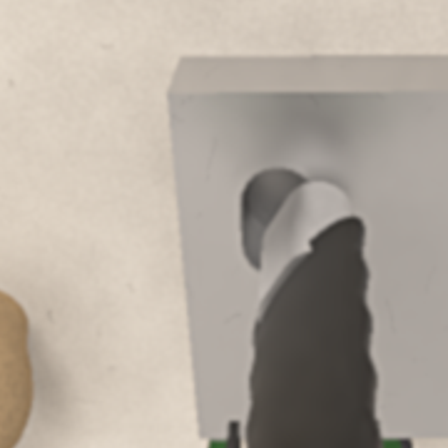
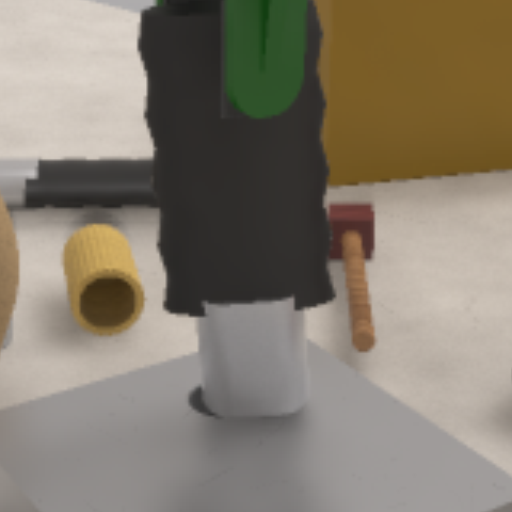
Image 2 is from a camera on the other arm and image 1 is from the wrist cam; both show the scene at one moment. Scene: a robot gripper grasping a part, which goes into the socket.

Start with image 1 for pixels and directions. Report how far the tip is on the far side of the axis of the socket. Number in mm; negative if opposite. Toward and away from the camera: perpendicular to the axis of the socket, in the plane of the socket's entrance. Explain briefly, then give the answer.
Image 1: tip at (306, 226), socket at (279, 225)
Image 2: tip at (256, 399), socket at (241, 392)
Let g be the gap along the axis, d the offset away from image 1's camera, and s the offset to the right in image 1
s ≈ 5.0 mm
In image 1 it looks 0.0 mm out along the axis: 0.41 g + 0.91 d - 0.03 s = 0.0
In image 2 it looks -1.2 mm out along the axis: 0.87 g - 0.26 d - 0.42 s = -1.2
Solving: g = 1.0 mm, d = -0.3 mm
So: -0.3

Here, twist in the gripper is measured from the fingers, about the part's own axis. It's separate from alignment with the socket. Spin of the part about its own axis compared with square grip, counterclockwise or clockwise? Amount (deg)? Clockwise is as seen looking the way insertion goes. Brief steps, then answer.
Across its tip, its midline runs from (279, 211) to (333, 241)
Square in the fingers, that would run from (274, 226) to (338, 226)
So it's rolled about 32° clockwise
So: clockwise, 32 degrees

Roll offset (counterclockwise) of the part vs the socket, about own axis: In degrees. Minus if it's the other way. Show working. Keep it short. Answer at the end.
Across its tip, its midline runs from (279, 211) to (333, 241)
Matched to the socket, that would run from (274, 226) to (338, 226)
So it's rolled about 32° clockwise
So: -32

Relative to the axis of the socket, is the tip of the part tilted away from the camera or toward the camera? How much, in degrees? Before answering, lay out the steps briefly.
If it were straight, the part would be seen about 24° from end-on
It's seen about 30° from end-on
Its tail end leans 30 - 24 = 6° away from the camera, so its tip points toward the camera
So: toward, 6 degrees

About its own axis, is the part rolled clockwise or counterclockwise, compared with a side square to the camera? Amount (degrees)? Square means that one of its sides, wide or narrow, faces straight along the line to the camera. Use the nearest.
clockwise, 32 degrees
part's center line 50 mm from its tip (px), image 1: (305, 403)
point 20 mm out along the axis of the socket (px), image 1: (276, 276)
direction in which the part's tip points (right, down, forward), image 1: [0.01, -0.68, 0.73]
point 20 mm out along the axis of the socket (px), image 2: (242, 297)
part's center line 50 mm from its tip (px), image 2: (238, 152)
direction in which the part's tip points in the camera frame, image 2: [0.08, 0.93, 0.36]
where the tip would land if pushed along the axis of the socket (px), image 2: (256, 404)
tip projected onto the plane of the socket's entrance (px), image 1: (306, 224)
